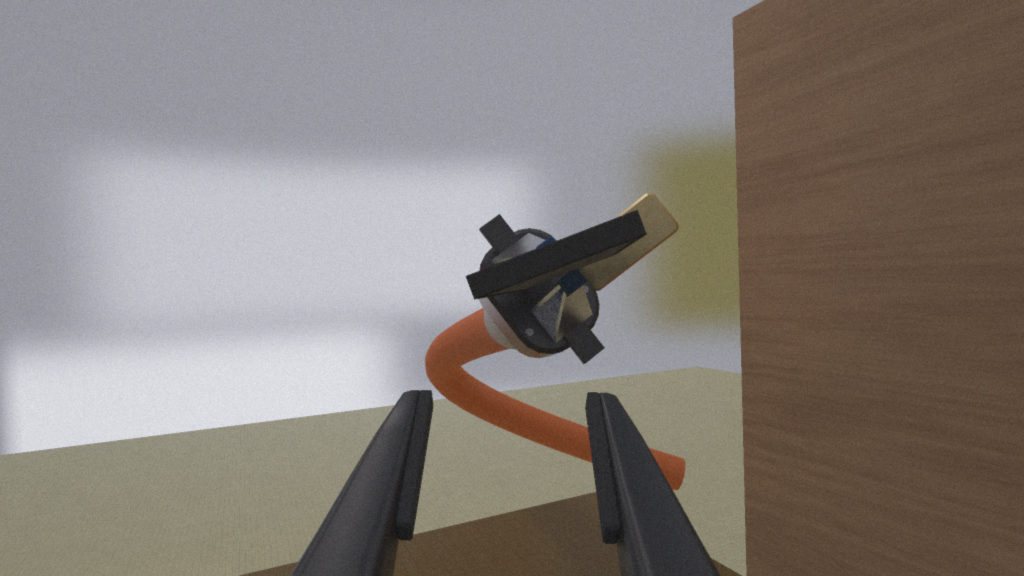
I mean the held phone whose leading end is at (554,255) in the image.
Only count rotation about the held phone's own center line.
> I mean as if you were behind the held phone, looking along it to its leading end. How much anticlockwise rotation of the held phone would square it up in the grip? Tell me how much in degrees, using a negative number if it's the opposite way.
-17
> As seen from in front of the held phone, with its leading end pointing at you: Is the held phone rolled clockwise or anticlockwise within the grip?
clockwise
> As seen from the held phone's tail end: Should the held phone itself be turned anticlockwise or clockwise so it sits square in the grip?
clockwise
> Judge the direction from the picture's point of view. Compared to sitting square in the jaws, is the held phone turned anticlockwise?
no
